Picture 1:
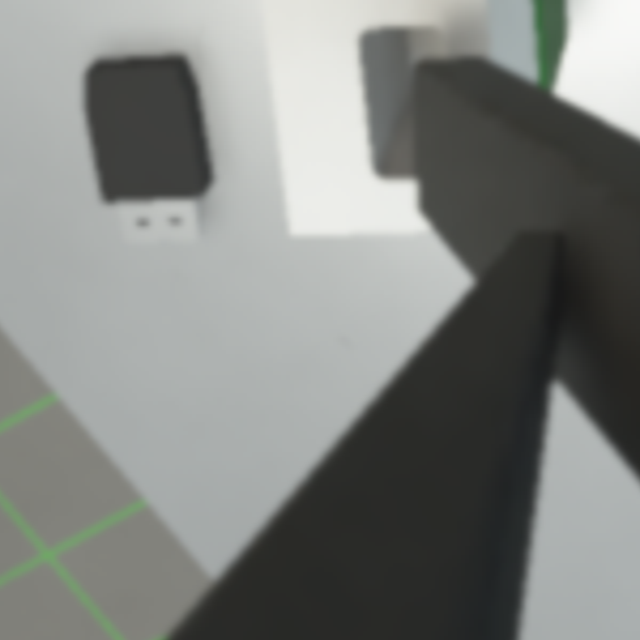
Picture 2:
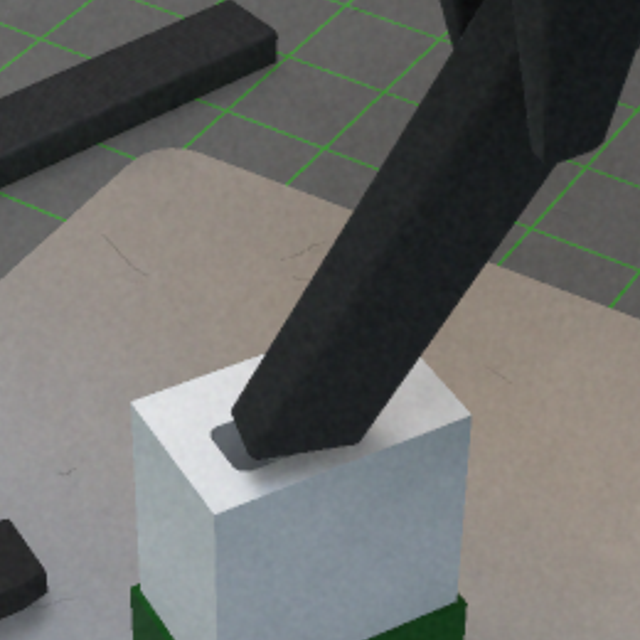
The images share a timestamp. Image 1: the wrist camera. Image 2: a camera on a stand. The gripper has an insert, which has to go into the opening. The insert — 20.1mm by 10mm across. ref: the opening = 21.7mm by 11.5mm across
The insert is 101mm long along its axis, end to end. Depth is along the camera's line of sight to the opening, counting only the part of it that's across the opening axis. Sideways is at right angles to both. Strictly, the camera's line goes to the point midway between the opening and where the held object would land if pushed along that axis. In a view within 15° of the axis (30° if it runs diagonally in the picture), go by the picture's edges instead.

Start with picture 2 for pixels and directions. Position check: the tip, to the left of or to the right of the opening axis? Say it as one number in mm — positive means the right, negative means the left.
2.1

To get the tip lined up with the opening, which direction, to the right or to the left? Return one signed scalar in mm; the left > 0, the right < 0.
2.1

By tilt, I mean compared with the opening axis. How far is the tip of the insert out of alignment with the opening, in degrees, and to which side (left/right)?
20 degrees, left

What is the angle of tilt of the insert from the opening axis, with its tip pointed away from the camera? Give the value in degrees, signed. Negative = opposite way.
12

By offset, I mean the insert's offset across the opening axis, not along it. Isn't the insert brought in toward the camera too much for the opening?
Yes
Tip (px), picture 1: [453, 135]
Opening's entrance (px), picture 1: [407, 104]
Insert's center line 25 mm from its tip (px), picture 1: [493, 168]
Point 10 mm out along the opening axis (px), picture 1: [393, 133]
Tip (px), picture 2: [295, 426]
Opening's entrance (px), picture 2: [282, 430]
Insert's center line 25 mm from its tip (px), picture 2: [356, 335]
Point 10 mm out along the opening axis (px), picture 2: [282, 383]
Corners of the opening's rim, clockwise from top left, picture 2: [204, 430], [323, 386], [359, 429], [239, 475]
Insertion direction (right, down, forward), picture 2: [-0.04, 0.74, 0.67]
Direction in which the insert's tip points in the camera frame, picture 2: [-0.39, 0.55, 0.74]
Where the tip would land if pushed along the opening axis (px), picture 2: [295, 460]
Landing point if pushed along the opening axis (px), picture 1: [462, 114]

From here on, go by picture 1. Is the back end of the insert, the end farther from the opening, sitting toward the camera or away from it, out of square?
Toward the camera

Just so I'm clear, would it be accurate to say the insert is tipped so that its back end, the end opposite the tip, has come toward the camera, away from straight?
Yes
